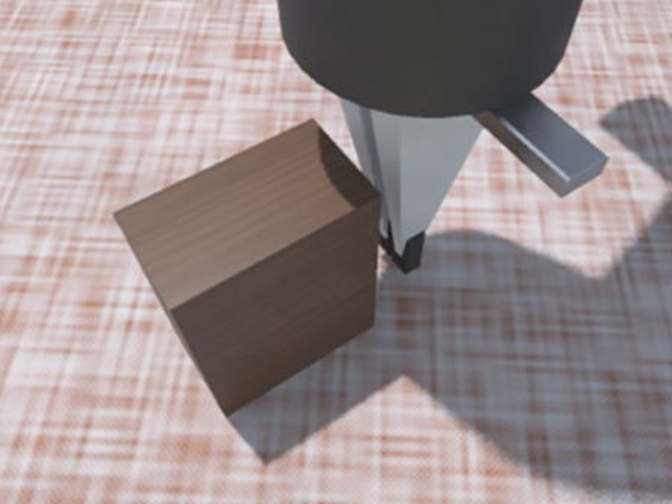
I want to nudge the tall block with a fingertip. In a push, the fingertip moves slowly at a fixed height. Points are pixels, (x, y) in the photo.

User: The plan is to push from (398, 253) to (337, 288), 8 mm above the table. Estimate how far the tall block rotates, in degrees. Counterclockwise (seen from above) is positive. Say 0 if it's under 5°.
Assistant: 0
